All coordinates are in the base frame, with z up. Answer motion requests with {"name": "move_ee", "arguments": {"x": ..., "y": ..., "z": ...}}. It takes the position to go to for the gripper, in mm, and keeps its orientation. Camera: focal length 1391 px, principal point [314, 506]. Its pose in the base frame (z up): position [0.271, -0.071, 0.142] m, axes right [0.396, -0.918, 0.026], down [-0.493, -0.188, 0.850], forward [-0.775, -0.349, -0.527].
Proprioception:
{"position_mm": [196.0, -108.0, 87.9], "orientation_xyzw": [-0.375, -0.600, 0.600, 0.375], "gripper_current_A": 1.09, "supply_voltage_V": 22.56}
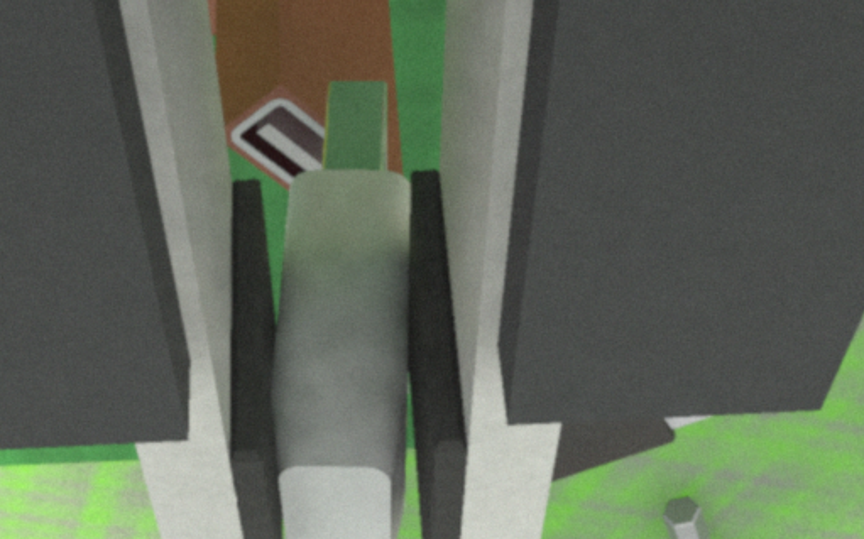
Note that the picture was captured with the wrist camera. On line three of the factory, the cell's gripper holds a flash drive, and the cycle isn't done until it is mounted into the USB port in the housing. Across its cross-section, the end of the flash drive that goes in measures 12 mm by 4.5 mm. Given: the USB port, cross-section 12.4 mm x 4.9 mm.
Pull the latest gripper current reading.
1.09 A
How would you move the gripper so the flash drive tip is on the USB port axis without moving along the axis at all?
{"name": "move_ee", "arguments": {"x": 190.6, "y": -106.2, "z": 87.9}}
